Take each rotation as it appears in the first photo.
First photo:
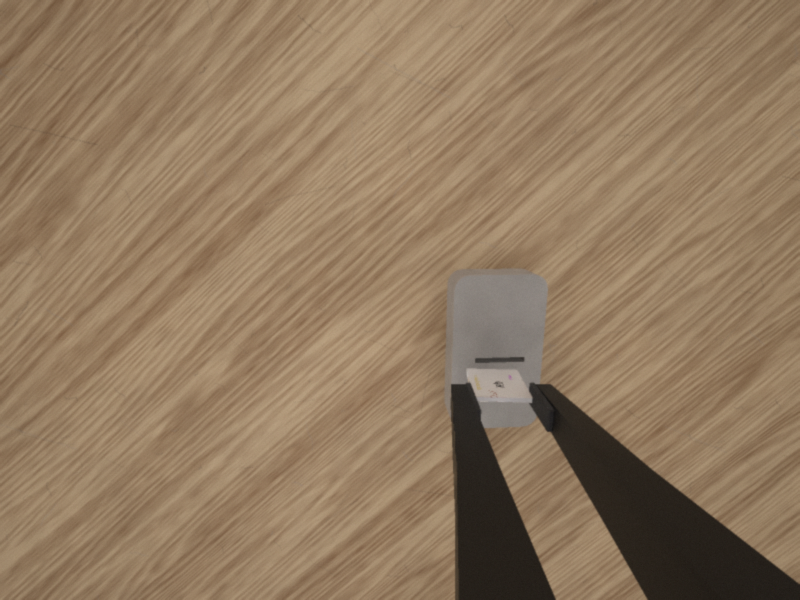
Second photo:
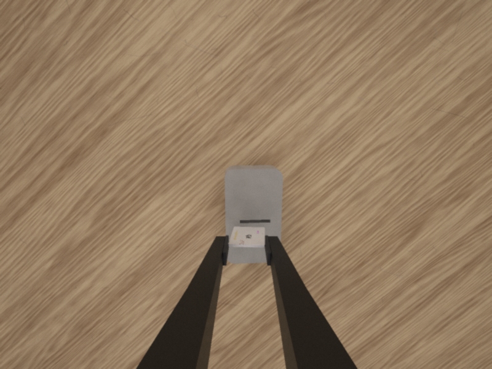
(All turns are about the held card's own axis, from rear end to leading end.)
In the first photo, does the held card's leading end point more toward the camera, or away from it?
Away
